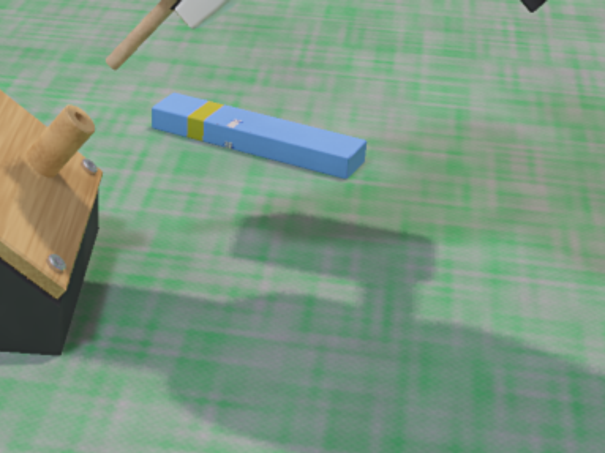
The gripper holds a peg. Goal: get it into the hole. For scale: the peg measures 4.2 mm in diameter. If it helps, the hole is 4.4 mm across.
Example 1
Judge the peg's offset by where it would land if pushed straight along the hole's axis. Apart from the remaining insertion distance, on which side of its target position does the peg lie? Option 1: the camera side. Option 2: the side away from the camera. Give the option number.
2
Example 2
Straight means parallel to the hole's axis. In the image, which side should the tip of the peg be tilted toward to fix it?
Right
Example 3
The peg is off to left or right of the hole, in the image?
Left
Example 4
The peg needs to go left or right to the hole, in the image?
Right
